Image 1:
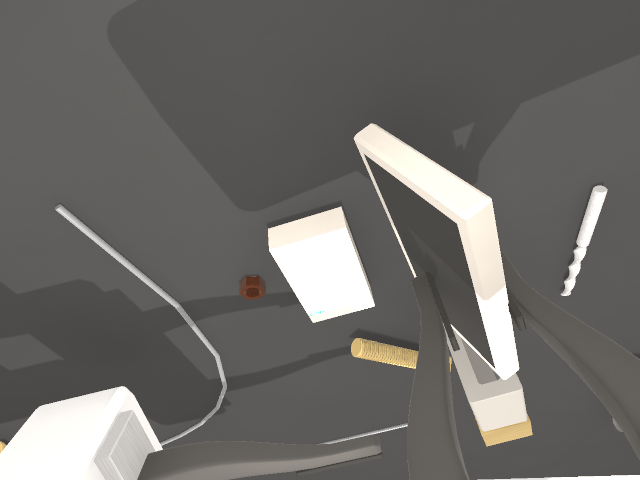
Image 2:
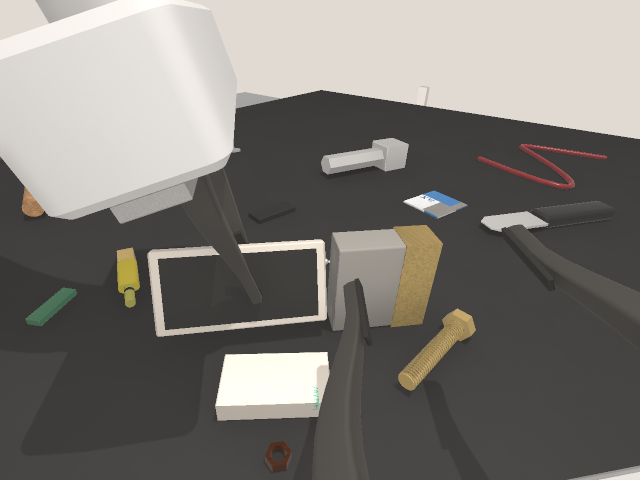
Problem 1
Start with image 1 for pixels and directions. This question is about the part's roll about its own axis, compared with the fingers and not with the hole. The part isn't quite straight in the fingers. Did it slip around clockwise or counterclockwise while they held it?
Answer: It slipped around counterclockwise, 22.1 degrees.
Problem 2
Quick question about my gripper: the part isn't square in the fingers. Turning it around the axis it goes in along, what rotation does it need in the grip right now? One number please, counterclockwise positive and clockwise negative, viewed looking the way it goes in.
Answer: -22.1°
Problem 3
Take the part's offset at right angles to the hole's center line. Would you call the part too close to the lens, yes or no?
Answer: Yes
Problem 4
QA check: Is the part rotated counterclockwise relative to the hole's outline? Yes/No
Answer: Yes
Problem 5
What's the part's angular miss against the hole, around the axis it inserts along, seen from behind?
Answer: 22.1 degrees counterclockwise
